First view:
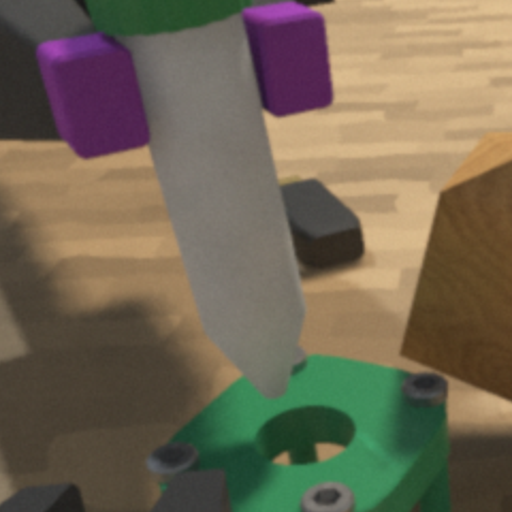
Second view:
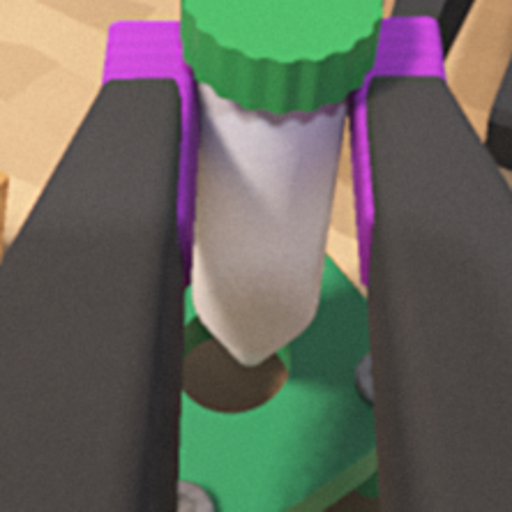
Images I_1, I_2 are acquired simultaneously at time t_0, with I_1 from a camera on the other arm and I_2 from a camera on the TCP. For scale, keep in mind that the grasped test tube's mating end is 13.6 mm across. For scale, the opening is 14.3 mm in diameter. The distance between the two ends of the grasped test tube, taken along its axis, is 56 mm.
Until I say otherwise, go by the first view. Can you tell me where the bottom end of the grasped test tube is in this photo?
(274, 391)
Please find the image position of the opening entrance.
(305, 434)
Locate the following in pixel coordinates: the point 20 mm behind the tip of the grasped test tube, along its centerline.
(240, 263)
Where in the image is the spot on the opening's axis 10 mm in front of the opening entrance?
(294, 374)
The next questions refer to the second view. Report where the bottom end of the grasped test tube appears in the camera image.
(250, 351)
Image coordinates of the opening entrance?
(231, 356)
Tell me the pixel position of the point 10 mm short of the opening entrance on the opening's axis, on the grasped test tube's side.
(230, 311)
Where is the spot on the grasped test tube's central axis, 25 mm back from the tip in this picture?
(262, 218)
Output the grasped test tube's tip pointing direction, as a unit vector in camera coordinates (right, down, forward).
[-0.05, 0.76, 0.65]
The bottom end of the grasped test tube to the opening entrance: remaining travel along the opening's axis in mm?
6.4 mm
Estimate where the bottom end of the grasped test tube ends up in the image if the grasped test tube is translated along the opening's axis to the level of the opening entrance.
(250, 380)
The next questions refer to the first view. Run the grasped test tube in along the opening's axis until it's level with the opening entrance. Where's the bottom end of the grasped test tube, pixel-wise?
(282, 429)
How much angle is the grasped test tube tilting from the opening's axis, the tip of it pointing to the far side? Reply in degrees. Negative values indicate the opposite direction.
2
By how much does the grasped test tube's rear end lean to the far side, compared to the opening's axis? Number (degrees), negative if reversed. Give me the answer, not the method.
-2
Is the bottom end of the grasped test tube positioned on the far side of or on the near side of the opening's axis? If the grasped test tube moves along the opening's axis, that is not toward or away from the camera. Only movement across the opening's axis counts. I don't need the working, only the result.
Far side
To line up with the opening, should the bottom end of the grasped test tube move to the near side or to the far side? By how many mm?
2.2 mm to the near side
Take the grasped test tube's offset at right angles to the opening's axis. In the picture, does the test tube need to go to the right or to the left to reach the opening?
It needs to go to the right.
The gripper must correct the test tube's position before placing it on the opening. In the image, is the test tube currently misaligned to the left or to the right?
To the left
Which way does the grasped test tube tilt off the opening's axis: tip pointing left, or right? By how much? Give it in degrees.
3° right
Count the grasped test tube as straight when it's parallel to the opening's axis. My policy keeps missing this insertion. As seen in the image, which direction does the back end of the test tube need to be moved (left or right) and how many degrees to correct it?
Right, 3 degrees
